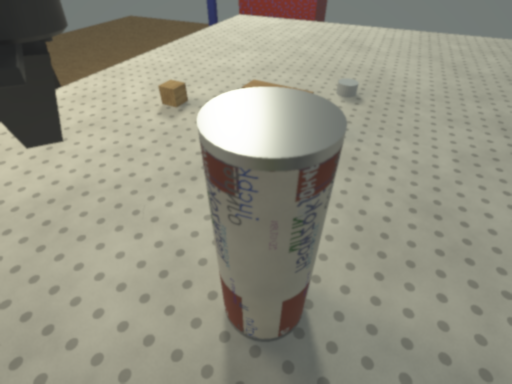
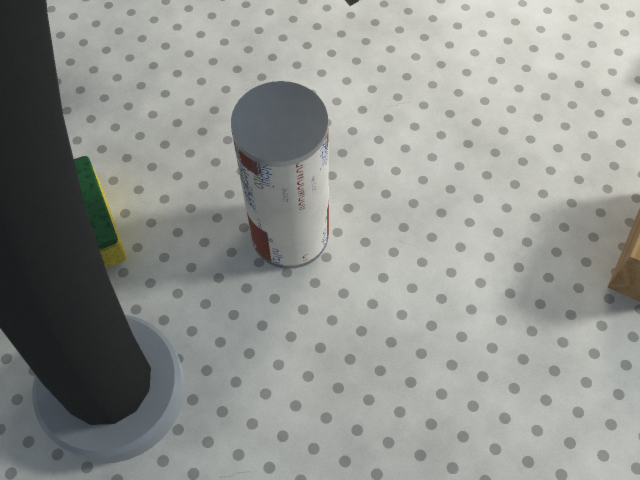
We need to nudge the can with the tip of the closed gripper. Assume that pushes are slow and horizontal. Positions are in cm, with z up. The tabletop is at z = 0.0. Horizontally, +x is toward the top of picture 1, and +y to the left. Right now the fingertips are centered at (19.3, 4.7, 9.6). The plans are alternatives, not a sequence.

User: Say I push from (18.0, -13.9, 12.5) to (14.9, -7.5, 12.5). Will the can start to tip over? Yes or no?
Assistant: Yes

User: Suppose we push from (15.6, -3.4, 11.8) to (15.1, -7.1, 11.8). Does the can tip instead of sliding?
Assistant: Yes.

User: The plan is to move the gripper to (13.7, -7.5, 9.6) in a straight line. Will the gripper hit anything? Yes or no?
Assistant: Yes

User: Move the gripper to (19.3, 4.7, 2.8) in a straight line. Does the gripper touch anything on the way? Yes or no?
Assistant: No

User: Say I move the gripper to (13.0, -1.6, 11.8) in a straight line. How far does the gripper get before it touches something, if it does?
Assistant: All the way
